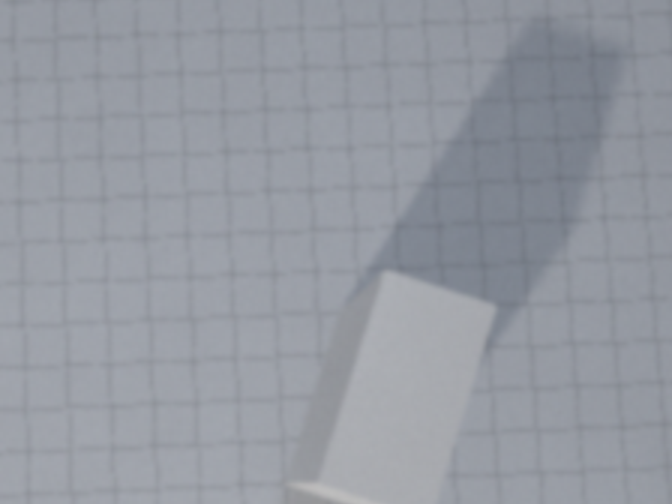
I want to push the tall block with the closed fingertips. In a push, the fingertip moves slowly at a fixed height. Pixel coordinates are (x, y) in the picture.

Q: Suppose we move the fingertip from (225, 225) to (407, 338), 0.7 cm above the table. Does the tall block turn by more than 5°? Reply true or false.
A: true
